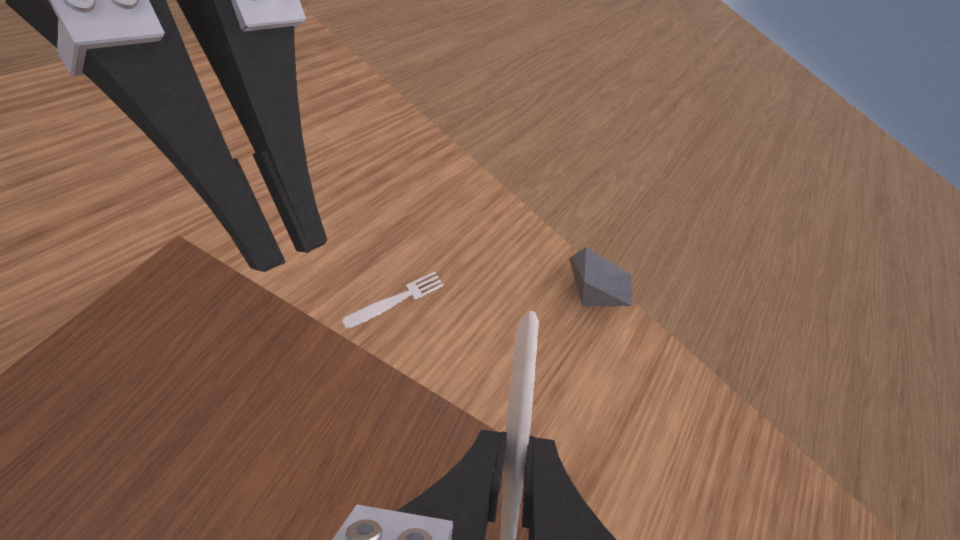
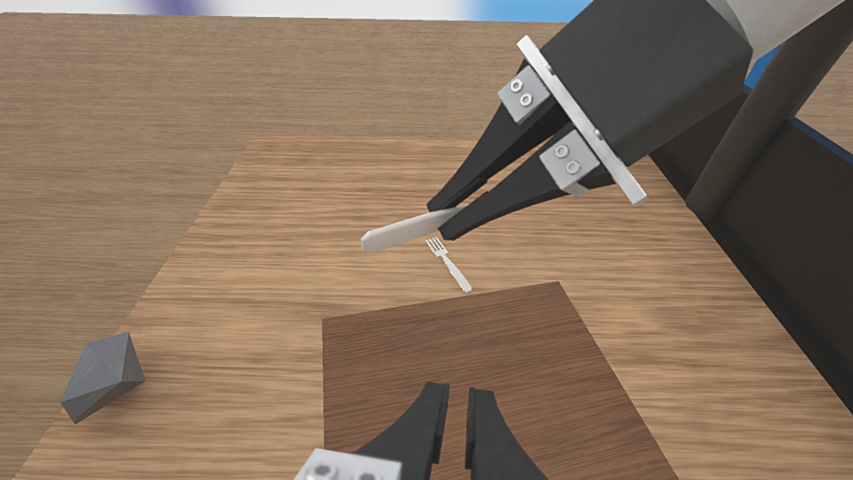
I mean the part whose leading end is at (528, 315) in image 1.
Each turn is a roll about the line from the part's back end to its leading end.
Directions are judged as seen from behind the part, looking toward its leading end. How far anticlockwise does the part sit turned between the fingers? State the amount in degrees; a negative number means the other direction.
-24

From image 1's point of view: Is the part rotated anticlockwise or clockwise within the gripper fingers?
clockwise

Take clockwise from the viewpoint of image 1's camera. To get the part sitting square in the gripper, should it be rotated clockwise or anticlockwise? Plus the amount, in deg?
anticlockwise, 24°

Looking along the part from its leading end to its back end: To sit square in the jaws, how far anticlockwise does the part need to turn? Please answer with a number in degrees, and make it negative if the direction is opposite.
-24
